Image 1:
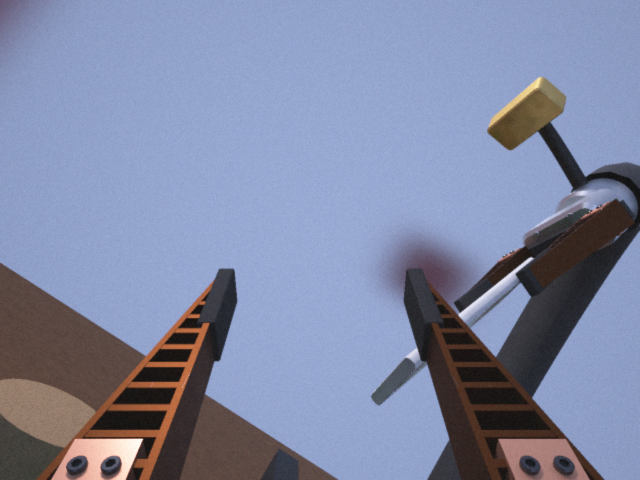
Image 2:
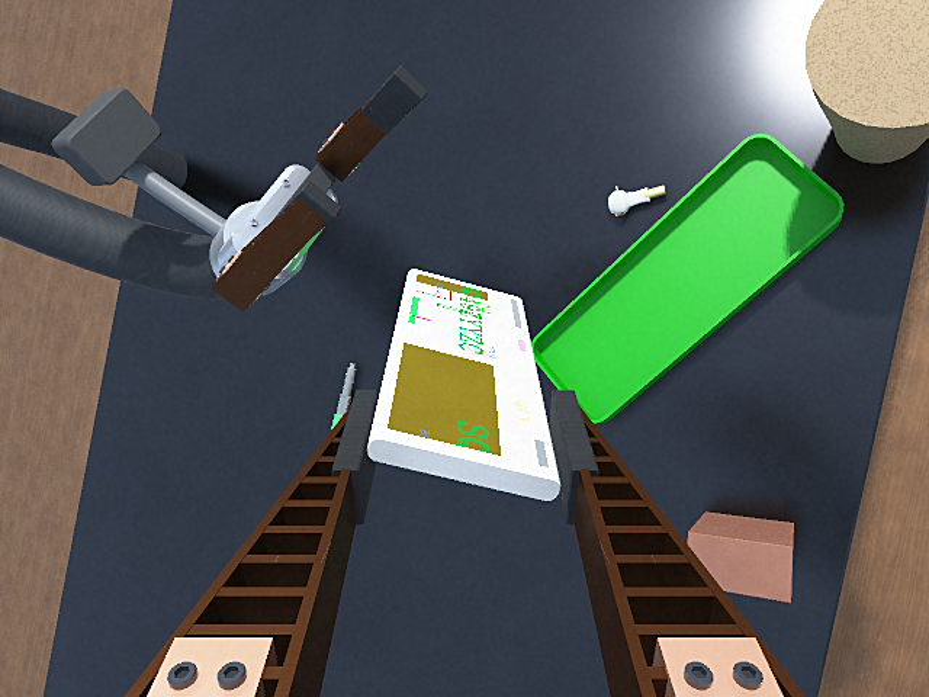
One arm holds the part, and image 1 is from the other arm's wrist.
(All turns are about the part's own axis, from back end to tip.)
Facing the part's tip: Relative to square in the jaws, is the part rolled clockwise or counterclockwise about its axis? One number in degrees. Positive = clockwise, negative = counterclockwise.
-16

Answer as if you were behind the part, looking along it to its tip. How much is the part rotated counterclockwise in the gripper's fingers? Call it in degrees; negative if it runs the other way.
-16

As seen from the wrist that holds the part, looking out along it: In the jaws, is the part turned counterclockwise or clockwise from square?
clockwise
